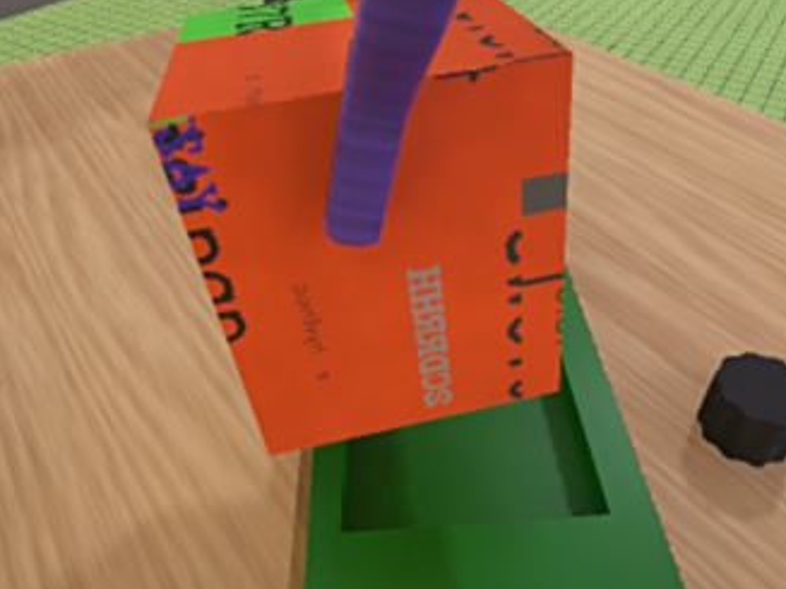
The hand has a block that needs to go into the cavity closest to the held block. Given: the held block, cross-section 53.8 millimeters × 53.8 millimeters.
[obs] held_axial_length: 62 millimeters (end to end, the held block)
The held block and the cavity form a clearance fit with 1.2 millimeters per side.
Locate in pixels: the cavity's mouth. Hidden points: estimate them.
[461, 413]

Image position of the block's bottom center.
[393, 330]

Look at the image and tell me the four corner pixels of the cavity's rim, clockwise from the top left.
[345, 335], [552, 325], [610, 514], [340, 532]

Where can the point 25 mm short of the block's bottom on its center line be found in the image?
[377, 231]

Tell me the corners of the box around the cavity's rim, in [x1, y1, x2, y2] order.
[340, 325, 610, 532]

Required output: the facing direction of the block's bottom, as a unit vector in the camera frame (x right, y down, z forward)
[0.09, 0.80, 0.60]

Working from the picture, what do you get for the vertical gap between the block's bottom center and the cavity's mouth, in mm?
26.2

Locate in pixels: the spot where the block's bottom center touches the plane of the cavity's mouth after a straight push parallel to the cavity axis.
[396, 407]

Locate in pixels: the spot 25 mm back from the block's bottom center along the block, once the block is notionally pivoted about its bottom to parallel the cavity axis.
[389, 236]

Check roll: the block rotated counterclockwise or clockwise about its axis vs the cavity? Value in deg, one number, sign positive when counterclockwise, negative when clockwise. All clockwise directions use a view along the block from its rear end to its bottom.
+8.0

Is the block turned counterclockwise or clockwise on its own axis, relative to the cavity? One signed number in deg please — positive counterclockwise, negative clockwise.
+8.0

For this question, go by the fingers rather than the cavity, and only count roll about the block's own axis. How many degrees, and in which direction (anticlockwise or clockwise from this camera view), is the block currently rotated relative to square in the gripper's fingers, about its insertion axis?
8.4°, anticlockwise

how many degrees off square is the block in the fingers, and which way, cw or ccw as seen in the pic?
8.4° ccw

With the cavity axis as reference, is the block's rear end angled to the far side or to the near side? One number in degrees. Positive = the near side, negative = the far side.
-4.4

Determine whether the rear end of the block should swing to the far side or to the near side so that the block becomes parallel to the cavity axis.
Near side

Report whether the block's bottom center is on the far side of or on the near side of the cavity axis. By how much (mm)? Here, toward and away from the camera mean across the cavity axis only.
1.8 mm to the far side

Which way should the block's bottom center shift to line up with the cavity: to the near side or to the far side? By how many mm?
1.8 mm to the near side

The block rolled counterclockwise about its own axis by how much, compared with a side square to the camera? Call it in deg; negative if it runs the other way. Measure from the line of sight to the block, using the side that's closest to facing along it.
+3.7
